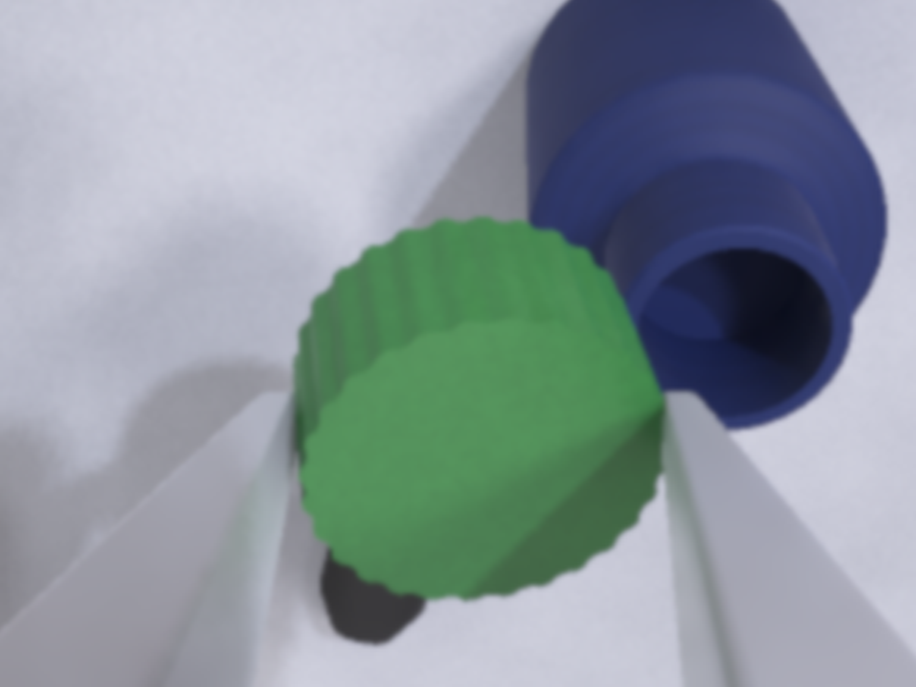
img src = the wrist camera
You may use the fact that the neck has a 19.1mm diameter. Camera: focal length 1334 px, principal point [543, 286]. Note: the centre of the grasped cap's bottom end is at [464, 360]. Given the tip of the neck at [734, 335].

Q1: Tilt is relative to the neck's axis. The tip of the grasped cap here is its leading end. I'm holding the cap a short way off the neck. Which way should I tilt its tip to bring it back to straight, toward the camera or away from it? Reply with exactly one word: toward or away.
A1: away
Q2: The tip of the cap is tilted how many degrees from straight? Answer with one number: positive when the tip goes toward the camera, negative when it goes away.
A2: +7°
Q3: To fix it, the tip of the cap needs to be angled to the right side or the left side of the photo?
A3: It needs to be angled to the right side.
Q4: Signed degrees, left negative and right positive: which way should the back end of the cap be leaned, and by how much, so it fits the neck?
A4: -9°
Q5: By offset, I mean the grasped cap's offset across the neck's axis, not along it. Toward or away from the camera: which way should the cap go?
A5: Away from the camera
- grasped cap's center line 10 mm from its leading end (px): [485, 451]
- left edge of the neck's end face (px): [615, 349]
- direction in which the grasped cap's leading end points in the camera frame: [-0.19, -0.56, 0.81]
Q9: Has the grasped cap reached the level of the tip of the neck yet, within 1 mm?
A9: no
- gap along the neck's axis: 8 mm
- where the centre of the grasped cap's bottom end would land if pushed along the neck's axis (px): [467, 303]
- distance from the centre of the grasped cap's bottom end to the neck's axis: 21 mm
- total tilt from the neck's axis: 11 degrees
